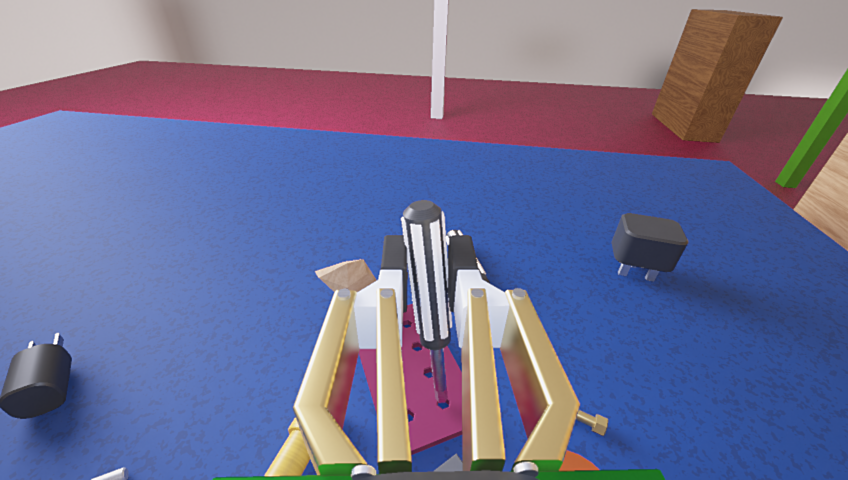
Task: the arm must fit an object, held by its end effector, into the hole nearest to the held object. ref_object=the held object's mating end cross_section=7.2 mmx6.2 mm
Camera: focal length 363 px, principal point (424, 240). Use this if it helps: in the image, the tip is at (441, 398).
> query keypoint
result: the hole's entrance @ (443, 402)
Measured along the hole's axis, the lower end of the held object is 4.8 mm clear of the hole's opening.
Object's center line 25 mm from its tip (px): (438, 368)
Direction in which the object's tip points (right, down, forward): [0.09, 0.87, 0.49]
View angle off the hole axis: 31°
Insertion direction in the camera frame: [-0.02, 0.81, 0.58]
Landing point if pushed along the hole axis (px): (441, 402)

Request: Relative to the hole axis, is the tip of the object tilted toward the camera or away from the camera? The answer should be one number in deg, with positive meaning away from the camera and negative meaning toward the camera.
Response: -5

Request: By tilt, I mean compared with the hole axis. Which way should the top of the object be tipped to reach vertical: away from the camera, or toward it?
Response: toward

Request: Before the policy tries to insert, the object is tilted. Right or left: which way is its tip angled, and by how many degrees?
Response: Right, 7 degrees

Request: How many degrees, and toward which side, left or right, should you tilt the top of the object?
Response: 7 degrees, right

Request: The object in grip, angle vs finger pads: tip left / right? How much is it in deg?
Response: Right, 6°

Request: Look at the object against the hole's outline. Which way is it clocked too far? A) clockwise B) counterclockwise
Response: A

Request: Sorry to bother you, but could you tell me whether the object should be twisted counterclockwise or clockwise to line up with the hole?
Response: Counterclockwise
